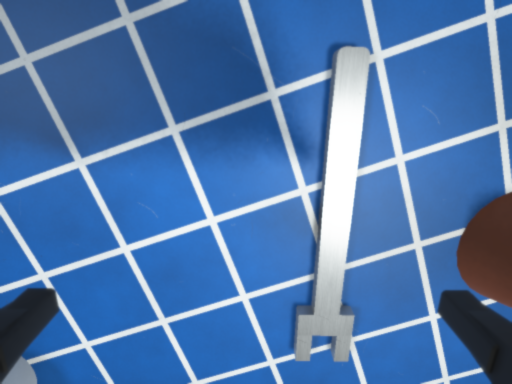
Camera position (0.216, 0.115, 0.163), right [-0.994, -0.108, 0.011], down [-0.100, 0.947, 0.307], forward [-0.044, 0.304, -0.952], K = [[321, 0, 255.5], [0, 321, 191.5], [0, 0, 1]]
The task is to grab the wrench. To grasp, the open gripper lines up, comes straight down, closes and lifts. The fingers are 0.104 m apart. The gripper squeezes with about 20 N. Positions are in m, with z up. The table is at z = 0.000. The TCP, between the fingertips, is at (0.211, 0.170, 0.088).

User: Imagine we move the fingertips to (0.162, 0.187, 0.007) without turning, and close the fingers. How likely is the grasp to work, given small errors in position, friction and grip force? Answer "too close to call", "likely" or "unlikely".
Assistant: too close to call

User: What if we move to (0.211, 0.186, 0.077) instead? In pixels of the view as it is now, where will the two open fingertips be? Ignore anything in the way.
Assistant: (82, 320) and (405, 321)

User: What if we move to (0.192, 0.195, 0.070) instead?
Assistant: (150, 331) and (443, 332)

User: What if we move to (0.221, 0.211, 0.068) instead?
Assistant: (69, 357) and (351, 357)

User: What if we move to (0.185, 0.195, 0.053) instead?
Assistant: (180, 302) and (436, 303)
